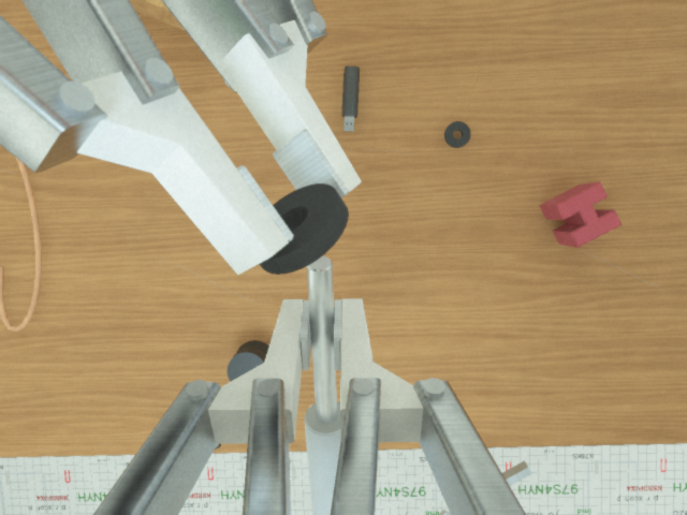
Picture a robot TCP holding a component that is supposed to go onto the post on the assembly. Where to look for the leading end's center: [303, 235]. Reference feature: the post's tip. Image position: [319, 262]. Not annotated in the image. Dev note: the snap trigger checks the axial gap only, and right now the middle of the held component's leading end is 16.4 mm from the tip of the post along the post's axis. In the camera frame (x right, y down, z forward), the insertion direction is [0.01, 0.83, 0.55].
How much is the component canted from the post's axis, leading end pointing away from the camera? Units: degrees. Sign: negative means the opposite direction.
+4.0
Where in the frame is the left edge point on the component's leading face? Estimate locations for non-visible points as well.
[260, 257]
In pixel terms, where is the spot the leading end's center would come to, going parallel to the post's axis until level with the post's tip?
[307, 298]
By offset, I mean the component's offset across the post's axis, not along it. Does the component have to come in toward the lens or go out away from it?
out
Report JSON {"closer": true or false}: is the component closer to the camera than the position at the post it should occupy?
{"closer": true}
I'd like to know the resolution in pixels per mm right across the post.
4.1
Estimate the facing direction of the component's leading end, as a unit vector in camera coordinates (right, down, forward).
[0.48, 0.67, 0.57]
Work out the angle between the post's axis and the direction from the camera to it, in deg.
55.5 deg
